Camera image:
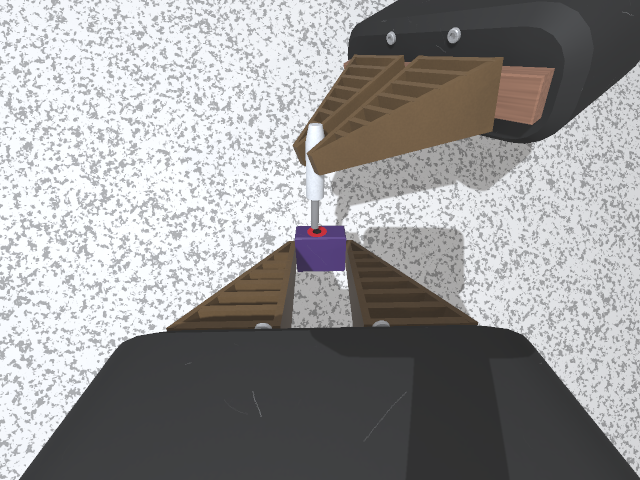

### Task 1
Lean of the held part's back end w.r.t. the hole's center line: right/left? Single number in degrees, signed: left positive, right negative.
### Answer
-2
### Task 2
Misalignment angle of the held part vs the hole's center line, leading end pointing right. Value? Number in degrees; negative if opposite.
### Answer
-2
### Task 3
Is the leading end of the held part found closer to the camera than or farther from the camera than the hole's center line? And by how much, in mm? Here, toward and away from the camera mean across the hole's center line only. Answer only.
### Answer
Farther, 0.3 mm
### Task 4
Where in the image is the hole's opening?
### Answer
(317, 231)
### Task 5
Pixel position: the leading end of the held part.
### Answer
(314, 227)
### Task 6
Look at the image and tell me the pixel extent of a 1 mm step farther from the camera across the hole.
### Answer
1.1
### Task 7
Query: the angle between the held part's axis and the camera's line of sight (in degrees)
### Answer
57 degrees
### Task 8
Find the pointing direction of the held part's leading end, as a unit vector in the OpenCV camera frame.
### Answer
[-0.02, 0.82, 0.58]
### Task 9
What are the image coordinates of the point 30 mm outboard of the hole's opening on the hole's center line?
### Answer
(315, 177)
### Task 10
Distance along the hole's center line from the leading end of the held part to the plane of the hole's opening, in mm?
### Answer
2.0 mm
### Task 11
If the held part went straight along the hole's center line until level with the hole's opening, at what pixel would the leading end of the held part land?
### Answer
(314, 231)
